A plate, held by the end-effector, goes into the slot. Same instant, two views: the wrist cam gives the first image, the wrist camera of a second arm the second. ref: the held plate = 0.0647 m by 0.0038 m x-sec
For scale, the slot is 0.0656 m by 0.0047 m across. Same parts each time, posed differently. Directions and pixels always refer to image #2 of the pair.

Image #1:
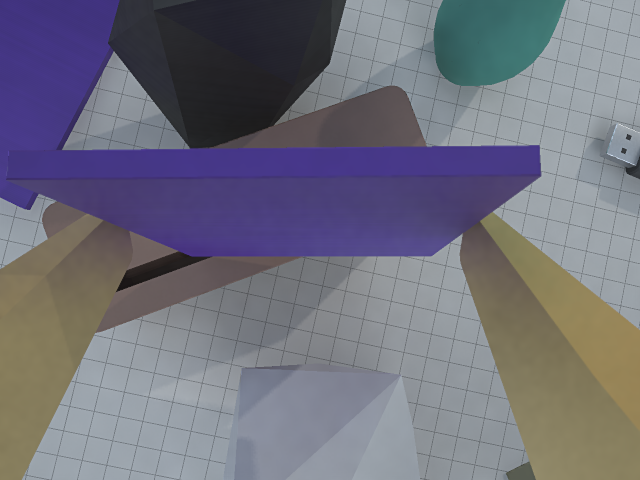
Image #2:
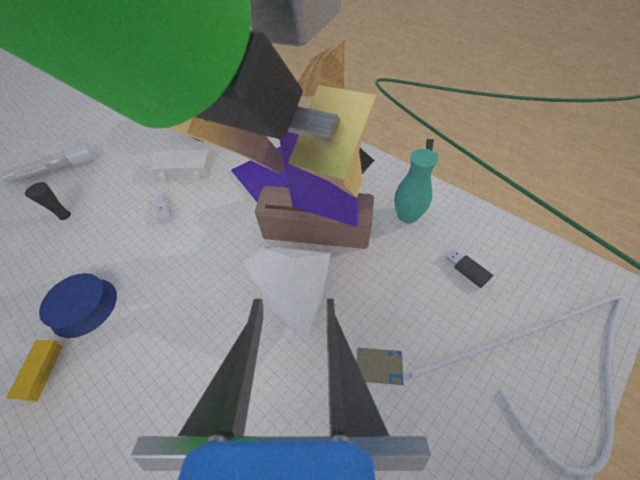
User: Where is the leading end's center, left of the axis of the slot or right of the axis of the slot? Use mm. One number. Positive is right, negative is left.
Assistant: 21.7

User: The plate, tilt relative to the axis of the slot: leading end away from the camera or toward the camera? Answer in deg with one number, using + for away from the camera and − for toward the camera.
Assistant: -9

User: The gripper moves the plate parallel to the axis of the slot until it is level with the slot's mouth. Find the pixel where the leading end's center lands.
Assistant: (324, 219)

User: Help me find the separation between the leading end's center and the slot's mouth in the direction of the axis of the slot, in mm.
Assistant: 5.9 mm

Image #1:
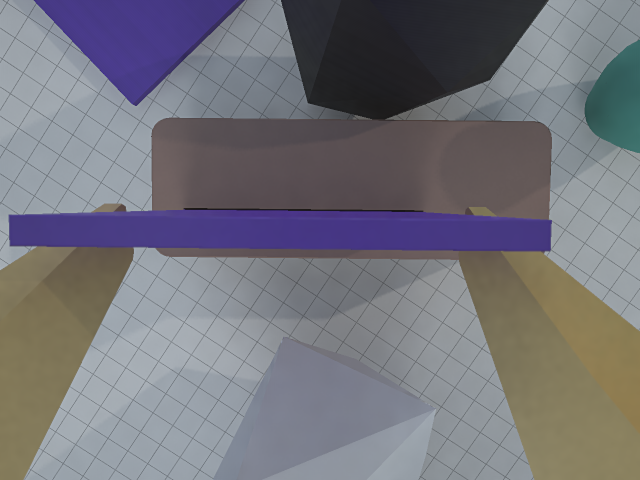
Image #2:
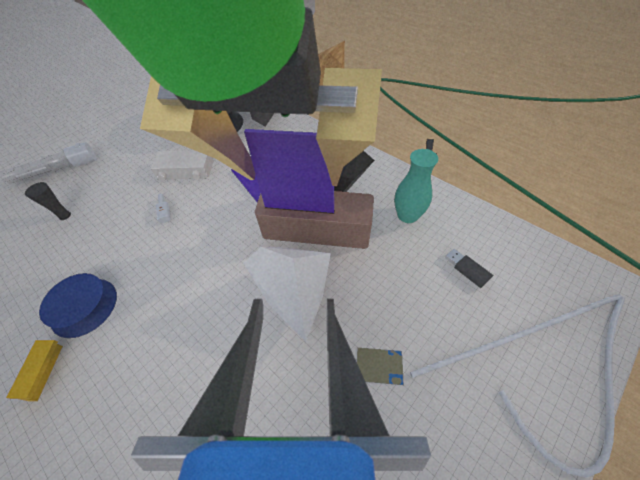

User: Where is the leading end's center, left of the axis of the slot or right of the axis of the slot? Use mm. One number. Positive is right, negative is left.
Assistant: 0.0

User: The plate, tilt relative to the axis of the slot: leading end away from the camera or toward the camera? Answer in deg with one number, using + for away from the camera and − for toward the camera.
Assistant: 0

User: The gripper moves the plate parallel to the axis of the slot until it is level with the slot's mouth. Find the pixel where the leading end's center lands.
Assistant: (299, 209)

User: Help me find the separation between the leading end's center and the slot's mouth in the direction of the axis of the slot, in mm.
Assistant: 1.0 mm

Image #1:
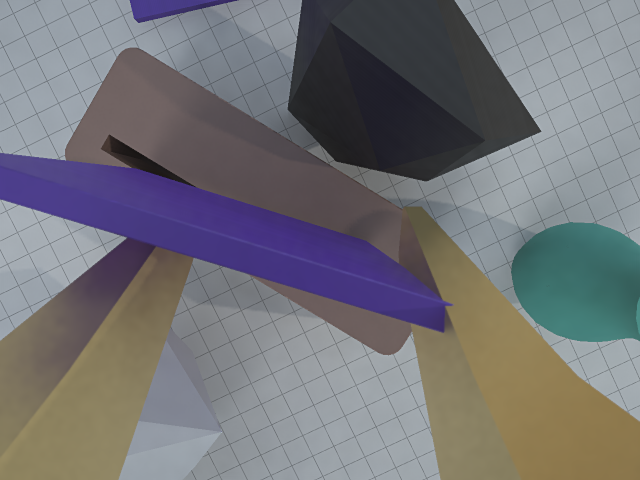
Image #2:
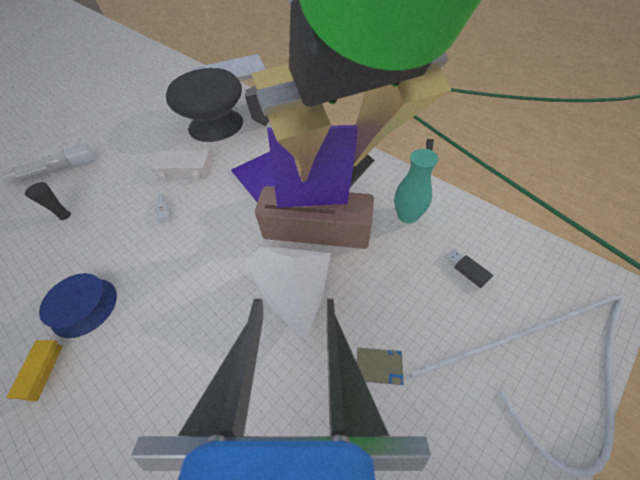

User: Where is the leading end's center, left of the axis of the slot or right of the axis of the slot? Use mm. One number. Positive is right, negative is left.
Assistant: 12.5

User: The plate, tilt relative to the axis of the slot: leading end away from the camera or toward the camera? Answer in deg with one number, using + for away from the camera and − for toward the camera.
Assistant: 1

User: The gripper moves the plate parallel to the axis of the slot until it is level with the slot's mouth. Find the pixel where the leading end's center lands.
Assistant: (312, 206)

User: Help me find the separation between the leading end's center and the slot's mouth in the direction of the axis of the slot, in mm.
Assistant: 3.0 mm
